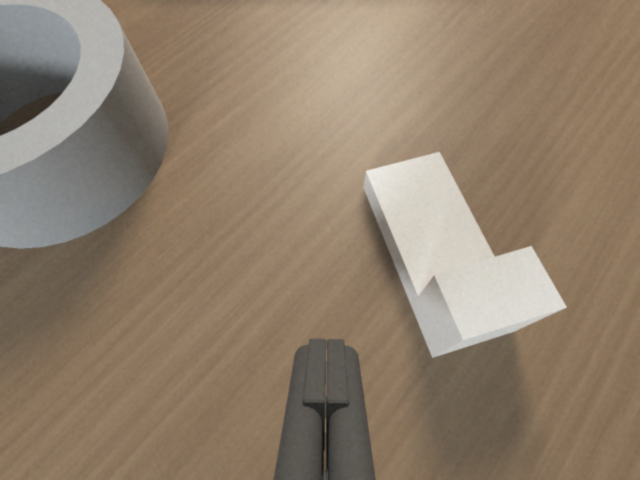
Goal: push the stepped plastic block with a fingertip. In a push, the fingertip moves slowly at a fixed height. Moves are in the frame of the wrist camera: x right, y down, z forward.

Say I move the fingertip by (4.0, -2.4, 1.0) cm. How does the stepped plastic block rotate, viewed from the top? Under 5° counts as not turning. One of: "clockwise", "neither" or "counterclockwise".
counterclockwise

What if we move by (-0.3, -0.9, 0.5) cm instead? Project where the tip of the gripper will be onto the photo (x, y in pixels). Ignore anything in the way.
(317, 340)

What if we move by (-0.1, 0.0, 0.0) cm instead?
(322, 375)

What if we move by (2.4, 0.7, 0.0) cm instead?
(404, 398)

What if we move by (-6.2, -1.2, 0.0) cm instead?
(119, 336)

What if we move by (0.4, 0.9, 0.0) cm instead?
(337, 406)
